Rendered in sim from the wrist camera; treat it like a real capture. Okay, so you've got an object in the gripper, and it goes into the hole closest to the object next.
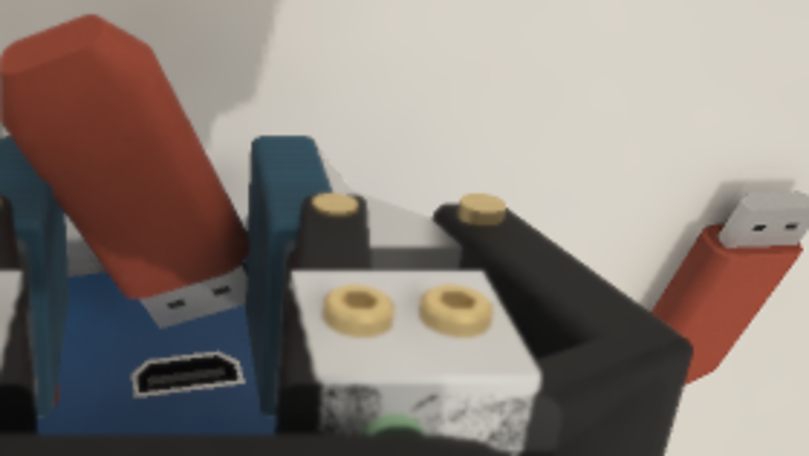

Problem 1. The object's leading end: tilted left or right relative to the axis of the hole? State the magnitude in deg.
Right, 21 degrees

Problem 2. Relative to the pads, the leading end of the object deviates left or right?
Right

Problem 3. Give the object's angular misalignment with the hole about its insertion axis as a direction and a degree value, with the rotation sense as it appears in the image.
clockwise 6 deg

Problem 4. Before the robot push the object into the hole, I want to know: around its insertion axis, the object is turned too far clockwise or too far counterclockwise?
Too far clockwise

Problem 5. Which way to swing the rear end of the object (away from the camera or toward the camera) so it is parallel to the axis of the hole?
Away

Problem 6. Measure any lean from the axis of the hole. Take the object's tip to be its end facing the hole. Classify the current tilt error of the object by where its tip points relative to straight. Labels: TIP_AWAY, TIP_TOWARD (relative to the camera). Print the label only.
TIP_AWAY
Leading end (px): (208, 302)
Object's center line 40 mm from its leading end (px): (80, 94)
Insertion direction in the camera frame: [0.01, 0.72, 0.70]
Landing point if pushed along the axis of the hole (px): (205, 375)
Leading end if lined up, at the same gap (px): (187, 299)
